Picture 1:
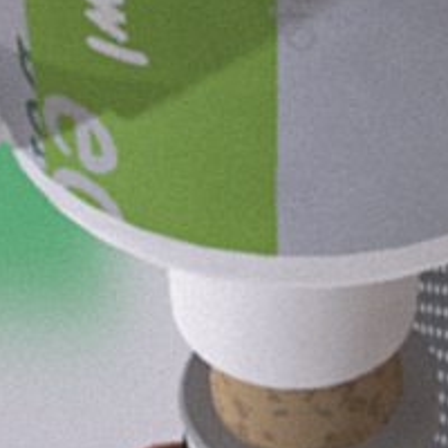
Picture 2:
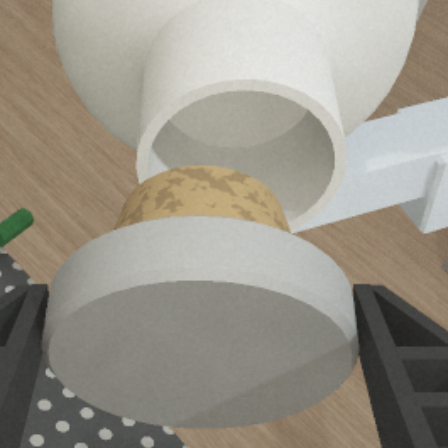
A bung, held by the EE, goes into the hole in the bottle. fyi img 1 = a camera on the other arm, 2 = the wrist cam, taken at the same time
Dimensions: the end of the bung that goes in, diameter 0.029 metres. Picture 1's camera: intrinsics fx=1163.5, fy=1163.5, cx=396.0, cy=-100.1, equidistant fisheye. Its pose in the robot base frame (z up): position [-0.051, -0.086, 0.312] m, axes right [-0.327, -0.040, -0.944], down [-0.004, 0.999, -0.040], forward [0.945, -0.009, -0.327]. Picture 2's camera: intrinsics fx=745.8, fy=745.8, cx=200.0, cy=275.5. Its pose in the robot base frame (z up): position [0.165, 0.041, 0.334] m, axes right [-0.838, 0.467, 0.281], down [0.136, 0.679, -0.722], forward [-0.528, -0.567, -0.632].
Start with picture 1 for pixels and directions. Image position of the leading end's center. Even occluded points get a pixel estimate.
(298, 318)
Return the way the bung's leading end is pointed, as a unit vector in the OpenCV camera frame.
[-0.04, -0.88, -0.47]
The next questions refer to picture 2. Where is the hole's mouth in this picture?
(241, 168)
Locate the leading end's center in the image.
(202, 221)
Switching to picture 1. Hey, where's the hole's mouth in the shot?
(294, 294)
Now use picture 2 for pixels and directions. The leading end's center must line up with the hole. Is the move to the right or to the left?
right
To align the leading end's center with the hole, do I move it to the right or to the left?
right
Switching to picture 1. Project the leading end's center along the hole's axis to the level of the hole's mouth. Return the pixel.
(299, 263)
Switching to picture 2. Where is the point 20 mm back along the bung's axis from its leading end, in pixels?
(200, 338)
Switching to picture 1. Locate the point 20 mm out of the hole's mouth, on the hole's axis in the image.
(293, 385)
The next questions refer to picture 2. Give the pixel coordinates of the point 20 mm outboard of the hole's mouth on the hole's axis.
(246, 263)
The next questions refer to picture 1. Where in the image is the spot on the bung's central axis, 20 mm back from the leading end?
(310, 400)
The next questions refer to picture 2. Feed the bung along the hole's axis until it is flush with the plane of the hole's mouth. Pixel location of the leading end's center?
(202, 169)
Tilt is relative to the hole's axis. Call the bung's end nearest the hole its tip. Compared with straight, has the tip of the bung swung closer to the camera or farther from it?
closer
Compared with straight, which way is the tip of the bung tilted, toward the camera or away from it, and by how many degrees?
Toward the camera, 6°
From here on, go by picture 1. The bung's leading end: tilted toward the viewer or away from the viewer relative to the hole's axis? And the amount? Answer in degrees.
toward, 1°
